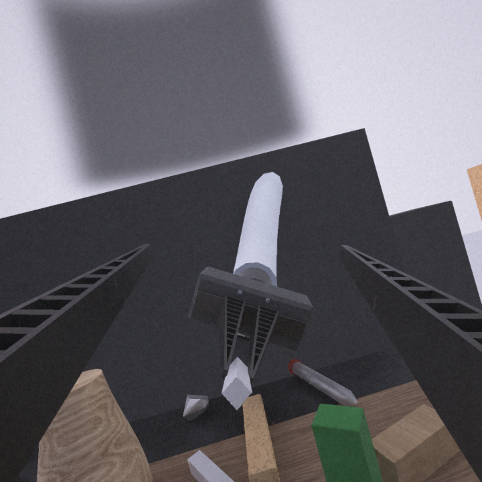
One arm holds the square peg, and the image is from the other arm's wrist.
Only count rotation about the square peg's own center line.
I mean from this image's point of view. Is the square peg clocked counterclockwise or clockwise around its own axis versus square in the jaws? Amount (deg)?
27° clockwise

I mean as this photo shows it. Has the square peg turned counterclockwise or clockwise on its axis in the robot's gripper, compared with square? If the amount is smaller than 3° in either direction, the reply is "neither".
clockwise

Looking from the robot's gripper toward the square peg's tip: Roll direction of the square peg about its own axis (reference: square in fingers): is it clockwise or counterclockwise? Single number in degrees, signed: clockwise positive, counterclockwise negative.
-27
